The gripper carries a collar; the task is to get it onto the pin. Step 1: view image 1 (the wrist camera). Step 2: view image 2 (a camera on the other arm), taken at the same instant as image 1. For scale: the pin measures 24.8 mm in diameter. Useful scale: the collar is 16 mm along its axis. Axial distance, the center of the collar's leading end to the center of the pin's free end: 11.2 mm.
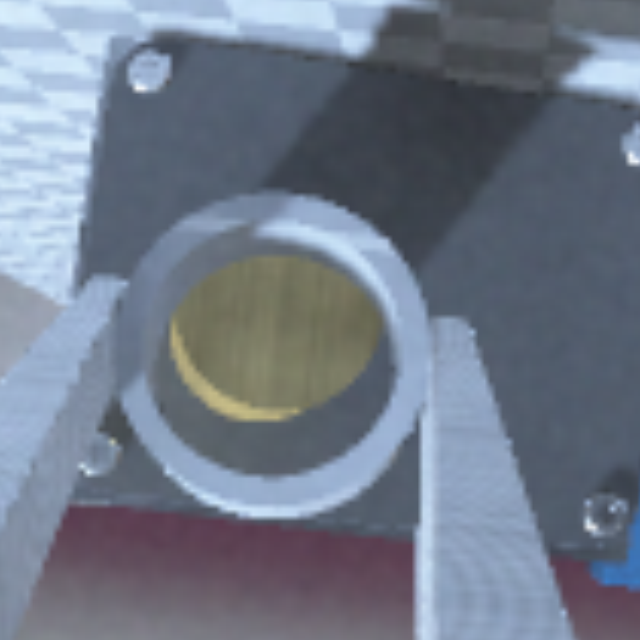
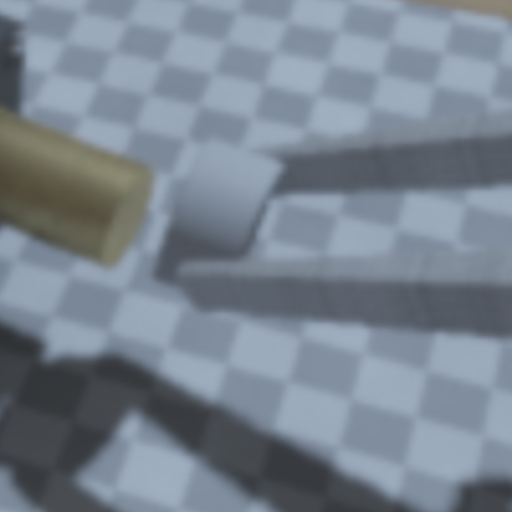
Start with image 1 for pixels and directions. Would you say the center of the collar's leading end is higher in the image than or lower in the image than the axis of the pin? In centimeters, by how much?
lower, 0.85 cm

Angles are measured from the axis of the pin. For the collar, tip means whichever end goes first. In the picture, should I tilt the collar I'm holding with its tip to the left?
Yes

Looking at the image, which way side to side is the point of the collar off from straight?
Right

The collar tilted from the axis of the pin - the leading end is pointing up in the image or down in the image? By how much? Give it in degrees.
down, 6 degrees

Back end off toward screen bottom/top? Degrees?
Toward screen top, 6°
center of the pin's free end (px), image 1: (279, 304)
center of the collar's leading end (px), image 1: (275, 371)
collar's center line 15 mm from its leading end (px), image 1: (271, 348)
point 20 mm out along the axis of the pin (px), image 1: (292, 286)
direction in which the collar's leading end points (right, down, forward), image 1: [-0.08, 0.17, 0.98]
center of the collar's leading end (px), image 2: (181, 209)
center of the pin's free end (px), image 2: (129, 218)
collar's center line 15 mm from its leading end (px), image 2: (249, 234)
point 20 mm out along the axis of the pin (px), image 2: (214, 252)
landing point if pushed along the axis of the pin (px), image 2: (133, 190)
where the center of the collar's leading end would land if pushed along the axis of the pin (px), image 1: (268, 377)

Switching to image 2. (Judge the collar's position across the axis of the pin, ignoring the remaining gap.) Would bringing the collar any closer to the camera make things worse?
Yes
